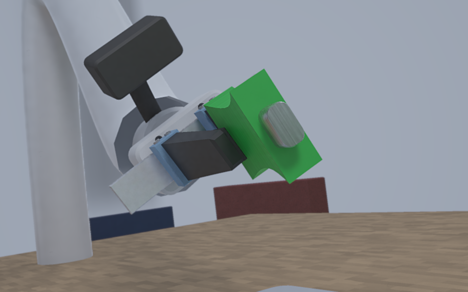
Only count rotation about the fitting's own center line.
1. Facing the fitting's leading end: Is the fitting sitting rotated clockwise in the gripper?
Yes
